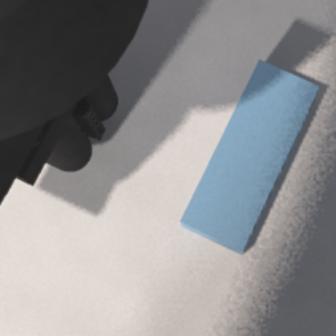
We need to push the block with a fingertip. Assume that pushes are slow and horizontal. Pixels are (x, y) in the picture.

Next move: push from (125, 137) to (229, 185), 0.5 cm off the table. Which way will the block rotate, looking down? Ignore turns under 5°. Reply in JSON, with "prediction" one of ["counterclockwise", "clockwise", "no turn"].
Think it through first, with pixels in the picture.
In the picture, it goes mostly right.
The center of mass is at (250, 156).
The push's line passes below the center of mass.
Pushing right, below the center of mass, turns it counterclockwise.
Answer: {"prediction": "counterclockwise"}
